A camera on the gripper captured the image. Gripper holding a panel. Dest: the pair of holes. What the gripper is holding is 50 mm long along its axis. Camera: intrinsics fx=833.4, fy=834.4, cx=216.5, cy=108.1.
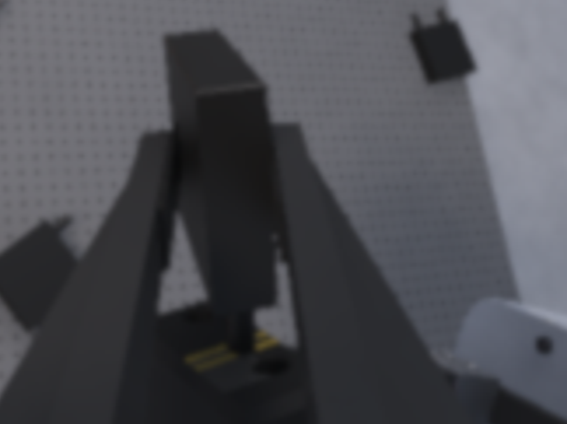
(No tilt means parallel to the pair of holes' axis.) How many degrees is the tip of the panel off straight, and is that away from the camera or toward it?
7°, away from the camera

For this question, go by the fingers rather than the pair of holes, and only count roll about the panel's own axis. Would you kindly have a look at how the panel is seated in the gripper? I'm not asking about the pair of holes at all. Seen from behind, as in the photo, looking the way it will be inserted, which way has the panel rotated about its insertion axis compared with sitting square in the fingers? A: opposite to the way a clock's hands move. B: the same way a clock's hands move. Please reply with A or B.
A

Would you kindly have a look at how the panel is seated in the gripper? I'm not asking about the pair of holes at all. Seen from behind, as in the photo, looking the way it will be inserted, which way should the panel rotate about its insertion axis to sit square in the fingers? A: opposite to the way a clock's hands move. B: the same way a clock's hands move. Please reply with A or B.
B

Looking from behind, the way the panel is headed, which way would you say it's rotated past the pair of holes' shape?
Clockwise.

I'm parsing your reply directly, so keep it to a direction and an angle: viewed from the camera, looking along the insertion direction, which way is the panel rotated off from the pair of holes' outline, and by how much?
clockwise 20°

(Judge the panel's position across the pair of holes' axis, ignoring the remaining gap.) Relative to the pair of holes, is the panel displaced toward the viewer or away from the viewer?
Away from the viewer
